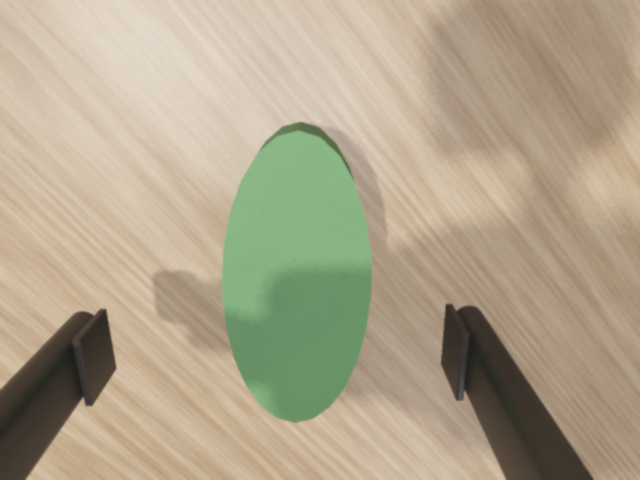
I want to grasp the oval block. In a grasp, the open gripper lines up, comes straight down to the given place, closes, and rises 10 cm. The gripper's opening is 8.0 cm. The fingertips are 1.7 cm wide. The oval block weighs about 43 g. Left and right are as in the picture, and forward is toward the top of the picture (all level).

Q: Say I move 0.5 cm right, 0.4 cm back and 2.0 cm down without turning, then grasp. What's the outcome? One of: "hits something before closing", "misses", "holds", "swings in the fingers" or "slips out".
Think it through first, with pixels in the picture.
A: Open fingertips: (159, 313) and (441, 308)
Their height above the table: 0.9 cm
Way in: clear.
The fingers overlap it by 1.1 cm from their tips.
Width at the pads: 3.7 cm
Once gripped, the pads press on it head-on.
Weight: about 43 g
Center of mass: (297, 277), 1.1 cm horizontally from the middle of where it's gripped
The pads can hold that.
Answer: holds
